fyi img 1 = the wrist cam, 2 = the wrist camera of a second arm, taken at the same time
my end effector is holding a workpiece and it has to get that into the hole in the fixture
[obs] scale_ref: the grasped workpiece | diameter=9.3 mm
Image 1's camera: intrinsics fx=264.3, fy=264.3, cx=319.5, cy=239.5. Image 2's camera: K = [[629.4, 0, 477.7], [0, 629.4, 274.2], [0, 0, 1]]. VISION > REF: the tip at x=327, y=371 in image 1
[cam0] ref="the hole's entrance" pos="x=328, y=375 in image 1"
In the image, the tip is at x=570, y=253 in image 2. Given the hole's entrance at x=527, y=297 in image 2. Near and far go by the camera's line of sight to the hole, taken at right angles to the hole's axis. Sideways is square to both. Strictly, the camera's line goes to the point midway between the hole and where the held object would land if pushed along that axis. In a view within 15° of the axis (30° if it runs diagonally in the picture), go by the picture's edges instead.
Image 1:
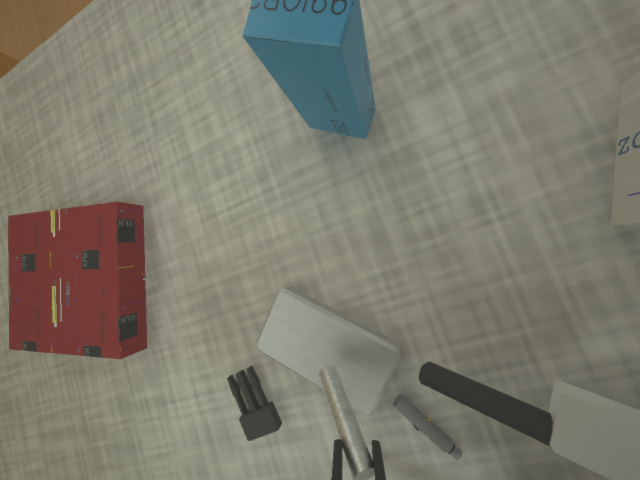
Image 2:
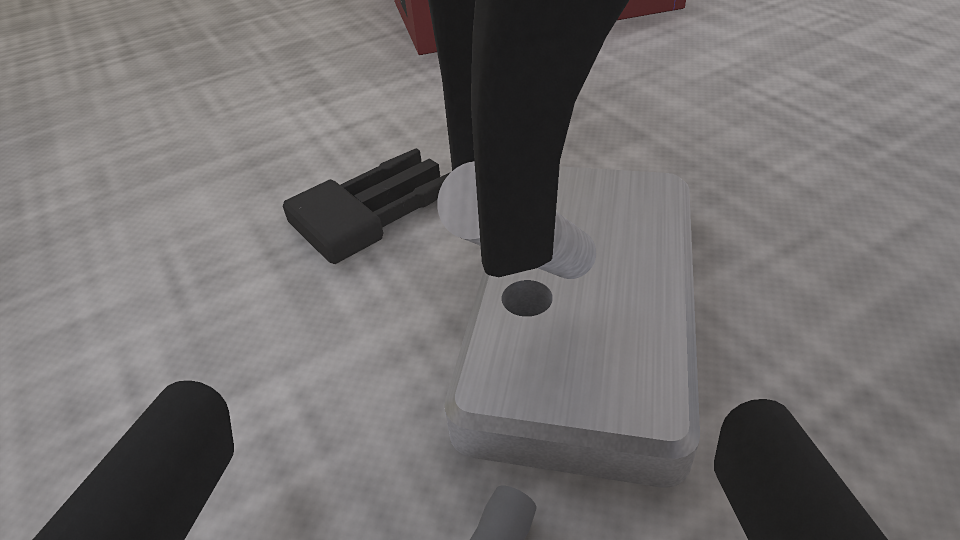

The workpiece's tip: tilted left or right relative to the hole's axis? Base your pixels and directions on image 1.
left

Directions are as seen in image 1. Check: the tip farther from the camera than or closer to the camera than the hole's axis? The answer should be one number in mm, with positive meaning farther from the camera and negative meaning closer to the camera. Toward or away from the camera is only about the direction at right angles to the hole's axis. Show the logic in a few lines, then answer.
Image 1: tip at x=327, y=371, hole at x=328, y=375
Image 2: tip at x=570, y=253, hole at x=527, y=297
Let g be the gap along the axis, d the offset away from image 1's camera, and s the offset to the right in image 1
s ≈ -1.3 mm
In image 1 it looks -1.2 mm out along the axis: 0.49 g + 0.87 d + 0.01 s = -1.2
In image 2 it looks 7.9 mm out along the axis: 0.7 g + 0.16 d - 0.7 s = 7.9
Solving: g = 11.8 mm, d = -8.0 mm
Final answer: -8.0

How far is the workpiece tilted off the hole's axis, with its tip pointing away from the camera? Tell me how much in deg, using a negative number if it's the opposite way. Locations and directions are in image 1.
-13
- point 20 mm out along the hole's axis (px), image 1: x=318, y=394
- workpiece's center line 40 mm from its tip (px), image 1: x=359, y=460
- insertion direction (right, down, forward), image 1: [0.28, 0.02, 0.96]
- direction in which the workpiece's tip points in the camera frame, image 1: [-0.28, -0.44, 0.85]
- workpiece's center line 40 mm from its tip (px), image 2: x=487, y=208
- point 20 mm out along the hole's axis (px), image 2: x=525, y=217
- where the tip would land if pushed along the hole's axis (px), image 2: x=568, y=299
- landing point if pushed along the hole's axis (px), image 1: x=333, y=361
